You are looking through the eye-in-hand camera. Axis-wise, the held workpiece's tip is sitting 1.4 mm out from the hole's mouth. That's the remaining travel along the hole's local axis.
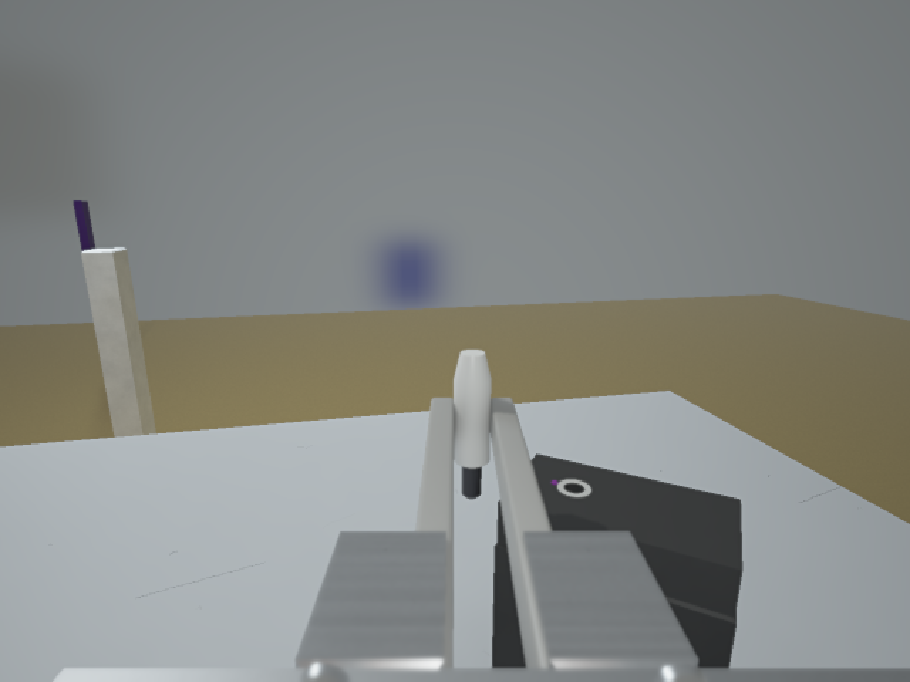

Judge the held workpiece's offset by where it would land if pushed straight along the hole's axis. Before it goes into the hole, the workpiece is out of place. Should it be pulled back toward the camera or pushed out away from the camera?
Pushed out
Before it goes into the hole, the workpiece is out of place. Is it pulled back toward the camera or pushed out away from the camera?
Pulled back
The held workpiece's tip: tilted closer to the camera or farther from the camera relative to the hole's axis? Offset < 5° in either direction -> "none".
none
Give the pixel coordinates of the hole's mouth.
[574, 488]
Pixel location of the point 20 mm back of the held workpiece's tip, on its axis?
[472, 428]
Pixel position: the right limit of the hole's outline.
[584, 488]
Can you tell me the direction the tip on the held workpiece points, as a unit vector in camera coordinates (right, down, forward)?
[0.00, 0.97, 0.25]
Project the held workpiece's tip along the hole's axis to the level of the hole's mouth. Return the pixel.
[471, 500]
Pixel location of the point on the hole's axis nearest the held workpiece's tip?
[574, 483]
